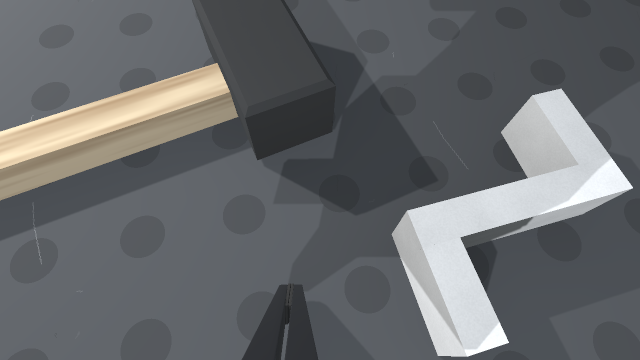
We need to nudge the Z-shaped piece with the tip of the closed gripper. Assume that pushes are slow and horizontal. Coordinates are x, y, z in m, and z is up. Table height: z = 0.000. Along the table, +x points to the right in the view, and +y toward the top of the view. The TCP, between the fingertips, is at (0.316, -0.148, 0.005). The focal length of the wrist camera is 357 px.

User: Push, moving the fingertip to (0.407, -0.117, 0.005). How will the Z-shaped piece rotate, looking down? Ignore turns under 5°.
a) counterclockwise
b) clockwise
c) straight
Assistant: c

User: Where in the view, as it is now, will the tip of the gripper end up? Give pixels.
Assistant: (478, 227)
